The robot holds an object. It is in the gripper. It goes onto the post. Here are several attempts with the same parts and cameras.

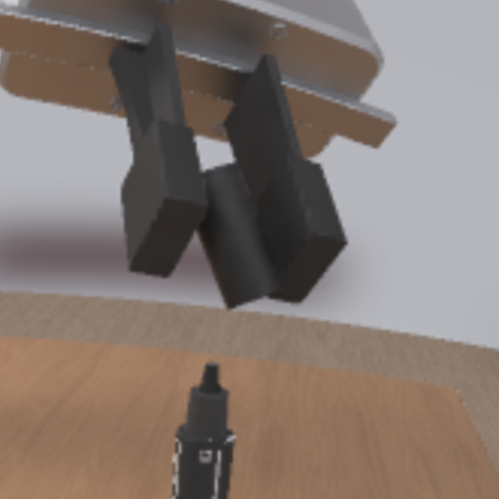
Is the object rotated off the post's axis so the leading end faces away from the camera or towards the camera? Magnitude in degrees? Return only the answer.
Towards, 11°

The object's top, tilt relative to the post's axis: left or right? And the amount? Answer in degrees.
Left, 27°

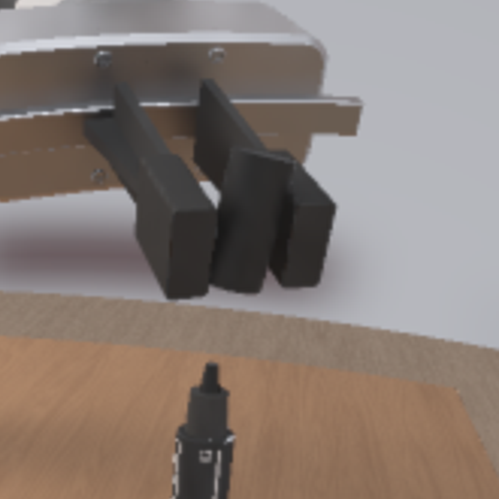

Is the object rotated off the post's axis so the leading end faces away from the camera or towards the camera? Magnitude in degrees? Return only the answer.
Away, 1°

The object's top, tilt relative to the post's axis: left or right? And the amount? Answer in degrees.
Right, 8°

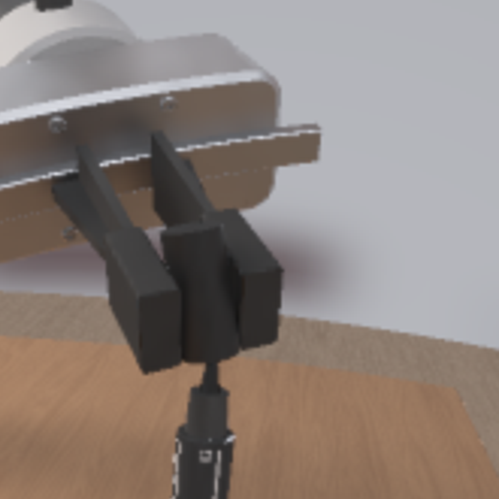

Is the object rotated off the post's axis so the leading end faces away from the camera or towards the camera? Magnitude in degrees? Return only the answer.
Away, 2°

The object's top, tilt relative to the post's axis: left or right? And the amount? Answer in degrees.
Left, 13°

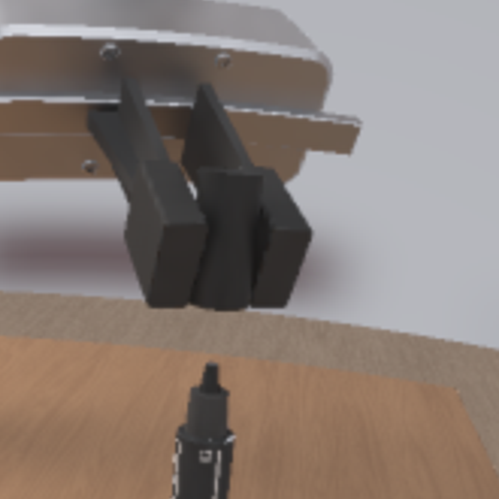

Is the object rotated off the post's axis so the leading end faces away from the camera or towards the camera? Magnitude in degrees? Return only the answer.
0°

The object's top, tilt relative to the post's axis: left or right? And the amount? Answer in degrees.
0°

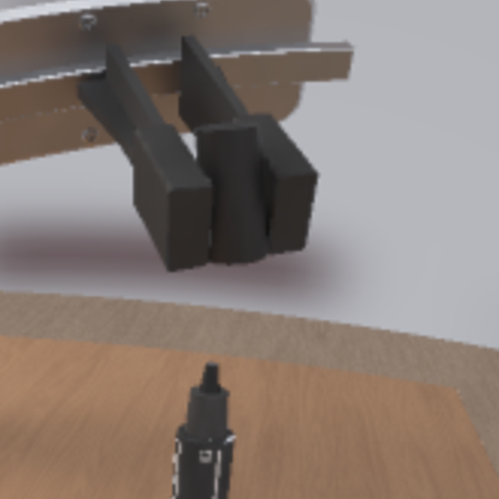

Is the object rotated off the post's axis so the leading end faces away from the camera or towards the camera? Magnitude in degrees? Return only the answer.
Away, 6°

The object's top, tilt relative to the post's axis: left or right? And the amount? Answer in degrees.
Left, 10°

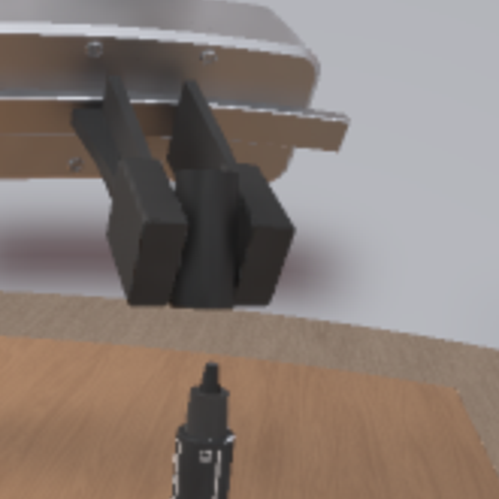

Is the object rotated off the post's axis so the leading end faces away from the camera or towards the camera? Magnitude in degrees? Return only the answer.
Towards, 12°

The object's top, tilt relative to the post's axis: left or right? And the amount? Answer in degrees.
Left, 3°

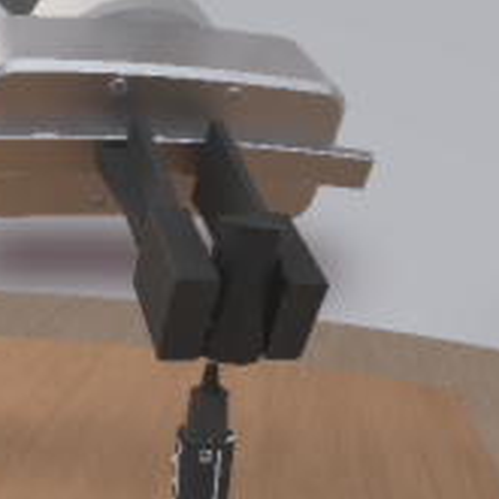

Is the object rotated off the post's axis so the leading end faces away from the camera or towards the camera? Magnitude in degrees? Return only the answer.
Away, 1°

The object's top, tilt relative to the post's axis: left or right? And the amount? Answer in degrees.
Right, 3°

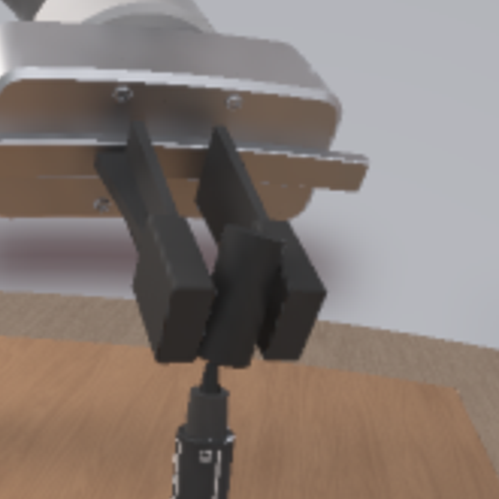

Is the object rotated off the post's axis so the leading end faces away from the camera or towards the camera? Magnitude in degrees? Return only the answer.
Towards, 3°

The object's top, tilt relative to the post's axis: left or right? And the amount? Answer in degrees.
Right, 9°
